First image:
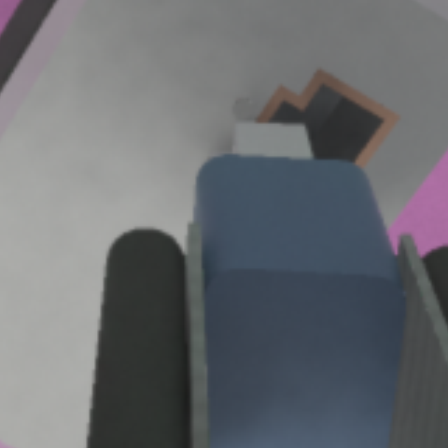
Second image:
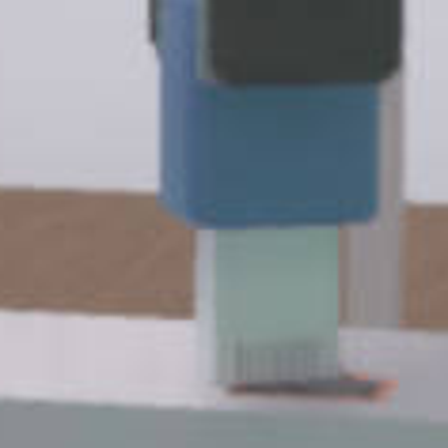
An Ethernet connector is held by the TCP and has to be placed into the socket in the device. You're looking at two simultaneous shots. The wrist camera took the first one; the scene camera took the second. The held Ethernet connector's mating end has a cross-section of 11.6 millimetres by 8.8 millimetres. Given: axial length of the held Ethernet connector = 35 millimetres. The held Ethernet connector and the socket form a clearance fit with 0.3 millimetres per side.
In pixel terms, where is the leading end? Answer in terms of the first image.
(264, 178)

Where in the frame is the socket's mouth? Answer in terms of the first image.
(318, 151)

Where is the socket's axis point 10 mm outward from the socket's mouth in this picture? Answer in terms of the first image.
(329, 195)

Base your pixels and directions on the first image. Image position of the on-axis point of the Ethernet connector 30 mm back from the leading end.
(291, 342)

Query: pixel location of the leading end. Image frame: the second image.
(267, 376)

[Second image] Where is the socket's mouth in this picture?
(313, 387)

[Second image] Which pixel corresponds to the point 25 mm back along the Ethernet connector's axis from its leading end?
(269, 105)

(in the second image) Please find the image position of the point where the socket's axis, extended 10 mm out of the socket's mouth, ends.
(314, 278)

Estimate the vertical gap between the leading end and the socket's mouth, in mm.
0.1 mm

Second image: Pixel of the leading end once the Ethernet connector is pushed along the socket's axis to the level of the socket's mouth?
(267, 377)

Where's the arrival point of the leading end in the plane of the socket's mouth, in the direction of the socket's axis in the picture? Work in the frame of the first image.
(264, 177)

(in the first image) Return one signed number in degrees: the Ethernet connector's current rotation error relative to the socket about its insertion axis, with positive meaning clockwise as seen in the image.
-28

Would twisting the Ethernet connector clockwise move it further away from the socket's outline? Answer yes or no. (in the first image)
No

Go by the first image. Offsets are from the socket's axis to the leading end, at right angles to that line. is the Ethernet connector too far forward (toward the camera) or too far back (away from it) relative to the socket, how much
too far back, 1.5 mm
